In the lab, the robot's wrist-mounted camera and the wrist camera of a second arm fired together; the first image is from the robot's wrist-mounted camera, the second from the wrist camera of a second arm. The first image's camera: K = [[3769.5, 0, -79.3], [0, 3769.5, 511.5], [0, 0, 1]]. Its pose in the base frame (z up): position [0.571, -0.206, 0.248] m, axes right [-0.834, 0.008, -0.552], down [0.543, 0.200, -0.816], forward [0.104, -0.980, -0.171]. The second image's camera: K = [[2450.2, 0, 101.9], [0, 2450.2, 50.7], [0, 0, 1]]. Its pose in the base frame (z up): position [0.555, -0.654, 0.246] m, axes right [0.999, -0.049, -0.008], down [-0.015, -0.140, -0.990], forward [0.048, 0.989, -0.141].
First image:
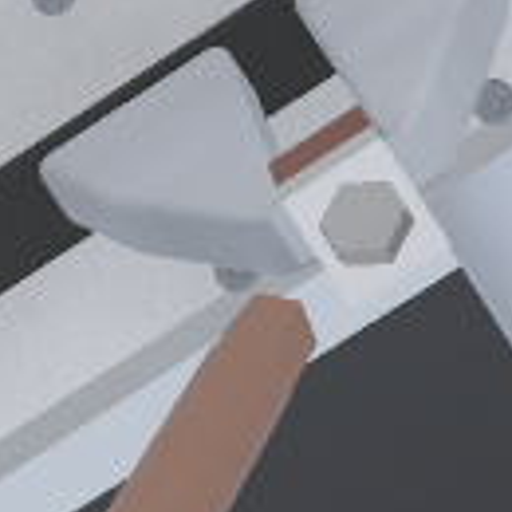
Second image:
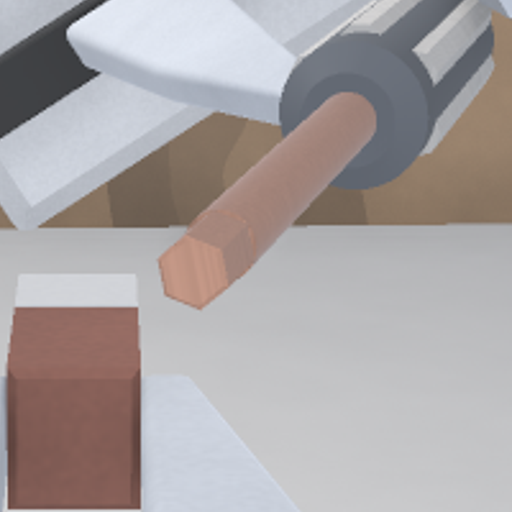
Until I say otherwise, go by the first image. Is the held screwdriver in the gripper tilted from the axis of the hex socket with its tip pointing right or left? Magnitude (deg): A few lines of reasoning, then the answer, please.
Tip at [273, 332]
30 mm back along its center line: [184, 484]
If it were straight, that would be at [297, 412]
The difference has a component of 110.7 px left
At about 16.4 px/mm, that's 110.7 / 16.4 = 6.8 mm
Its rear end leans asin(6.8 / 30) = 13° that way, so its tip points right
Answer: 13 degrees right

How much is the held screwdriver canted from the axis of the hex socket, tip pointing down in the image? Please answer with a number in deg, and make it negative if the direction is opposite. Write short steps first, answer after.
Tip at [273, 332]
30 mm back along its center line: [184, 484]
If it were straight, that would be at [297, 412]
The difference has a component of 76.0 px down in the image
At about 16.05 px/mm, that's 76.0 / 16.05 = 4.7 mm
Its rear end leans asin(4.7 / 30) = 9° that way, so its tip points up in the image
Answer: -9

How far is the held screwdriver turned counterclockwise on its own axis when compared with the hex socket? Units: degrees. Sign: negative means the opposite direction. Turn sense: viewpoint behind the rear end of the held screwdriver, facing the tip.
-12

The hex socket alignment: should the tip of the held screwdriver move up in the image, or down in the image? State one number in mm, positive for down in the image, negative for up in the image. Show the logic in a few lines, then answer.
Tip at [273, 332], hex socket at [366, 223]
Gap along the axis ≈ 18.4 mm
Pushed straight in, it lands at [262, 291]
Its miss has a component of 68.2 px down in the image
Scale that way ≈ 13.55 px/mm
Offset = 68.2 / 13.55 = 5.0 mm
Answer: -5.0
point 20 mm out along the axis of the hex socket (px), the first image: [387, 263]
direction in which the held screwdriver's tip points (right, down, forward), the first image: [0.27, -0.35, 0.90]
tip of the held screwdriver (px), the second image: [191, 274]
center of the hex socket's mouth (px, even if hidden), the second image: [77, 337]
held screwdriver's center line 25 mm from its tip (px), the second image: [258, 208]
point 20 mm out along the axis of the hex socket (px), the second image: [80, 269]
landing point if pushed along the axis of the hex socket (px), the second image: [201, 337]
